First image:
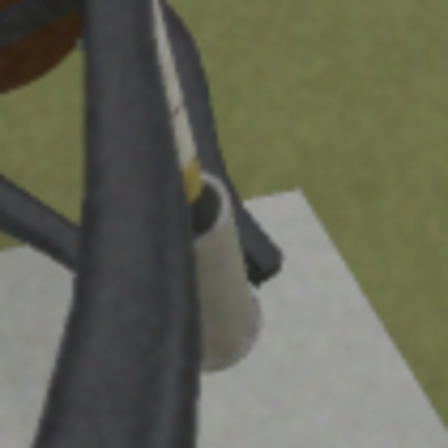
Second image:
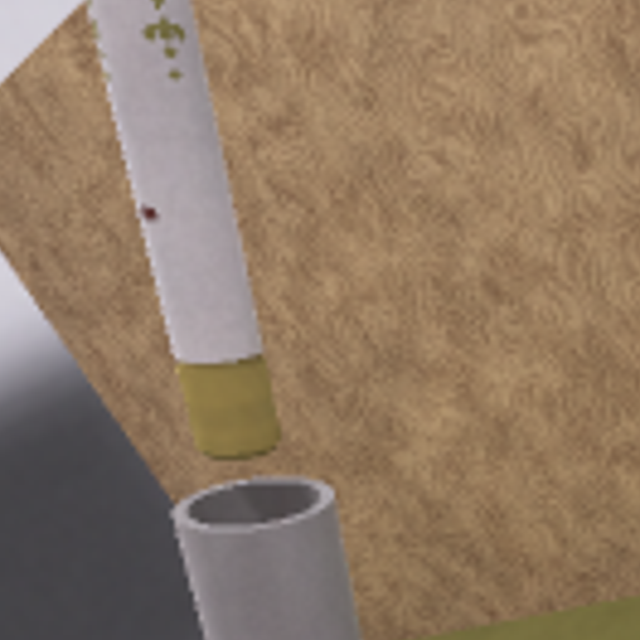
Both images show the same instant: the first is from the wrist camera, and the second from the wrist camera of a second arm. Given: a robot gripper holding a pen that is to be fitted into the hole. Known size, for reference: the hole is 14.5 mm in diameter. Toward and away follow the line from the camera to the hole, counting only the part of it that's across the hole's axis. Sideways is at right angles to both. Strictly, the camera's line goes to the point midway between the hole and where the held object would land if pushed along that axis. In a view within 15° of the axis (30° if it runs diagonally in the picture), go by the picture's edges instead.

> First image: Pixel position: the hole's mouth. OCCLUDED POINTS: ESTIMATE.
(183, 210)
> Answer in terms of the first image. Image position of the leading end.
(179, 190)
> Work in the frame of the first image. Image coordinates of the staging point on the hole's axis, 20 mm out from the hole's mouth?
(166, 144)
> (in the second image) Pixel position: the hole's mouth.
(254, 502)
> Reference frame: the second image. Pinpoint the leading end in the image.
(241, 451)
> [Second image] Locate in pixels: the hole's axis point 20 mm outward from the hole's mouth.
(213, 321)
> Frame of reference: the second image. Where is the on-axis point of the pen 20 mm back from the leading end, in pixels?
(198, 260)
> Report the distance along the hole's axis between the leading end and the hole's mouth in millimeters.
6.1 mm
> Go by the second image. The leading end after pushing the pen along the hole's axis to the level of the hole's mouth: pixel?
(253, 502)
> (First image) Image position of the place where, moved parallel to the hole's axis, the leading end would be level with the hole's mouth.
(184, 209)
